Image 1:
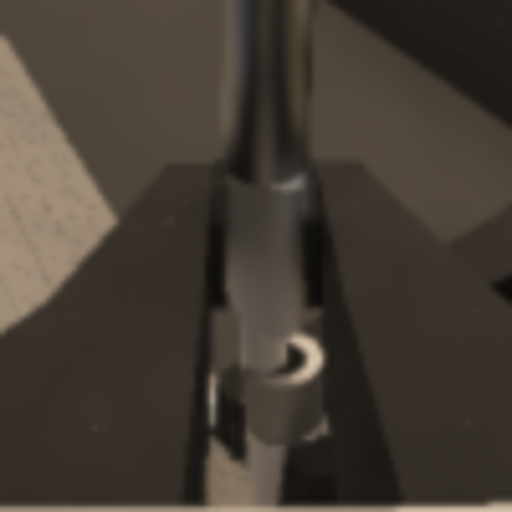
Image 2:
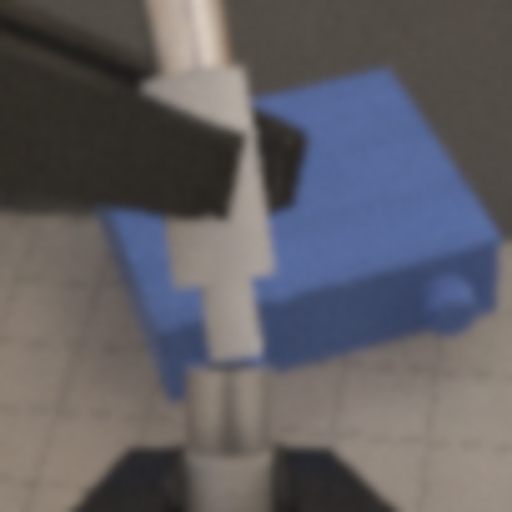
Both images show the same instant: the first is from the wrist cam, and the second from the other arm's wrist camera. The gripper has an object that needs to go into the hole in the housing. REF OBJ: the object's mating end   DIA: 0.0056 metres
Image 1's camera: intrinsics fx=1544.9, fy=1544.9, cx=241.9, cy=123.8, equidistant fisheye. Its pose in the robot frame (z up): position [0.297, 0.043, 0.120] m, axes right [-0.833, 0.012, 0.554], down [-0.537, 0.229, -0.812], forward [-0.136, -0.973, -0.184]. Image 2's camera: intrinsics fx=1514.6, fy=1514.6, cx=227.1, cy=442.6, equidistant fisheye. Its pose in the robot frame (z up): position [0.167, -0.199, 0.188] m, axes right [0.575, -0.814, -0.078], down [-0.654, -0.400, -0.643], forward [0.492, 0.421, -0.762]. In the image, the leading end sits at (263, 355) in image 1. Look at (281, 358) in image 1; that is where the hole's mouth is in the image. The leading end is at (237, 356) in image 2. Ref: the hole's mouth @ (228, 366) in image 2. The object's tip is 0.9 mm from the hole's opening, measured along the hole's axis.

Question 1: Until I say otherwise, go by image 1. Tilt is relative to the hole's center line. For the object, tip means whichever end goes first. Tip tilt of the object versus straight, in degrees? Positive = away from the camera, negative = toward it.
+9°

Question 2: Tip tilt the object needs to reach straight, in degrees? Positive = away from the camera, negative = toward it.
-9°

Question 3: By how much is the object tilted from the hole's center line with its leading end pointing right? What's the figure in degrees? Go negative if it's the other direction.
-3
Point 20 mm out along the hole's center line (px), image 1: (274, 222)
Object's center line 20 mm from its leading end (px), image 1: (264, 236)
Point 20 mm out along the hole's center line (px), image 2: (228, 183)
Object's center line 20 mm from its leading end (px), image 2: (208, 178)
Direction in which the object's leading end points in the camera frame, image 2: [0.16, 0.98, 0.11]
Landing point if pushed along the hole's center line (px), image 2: (237, 364)
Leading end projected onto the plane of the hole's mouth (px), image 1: (264, 360)
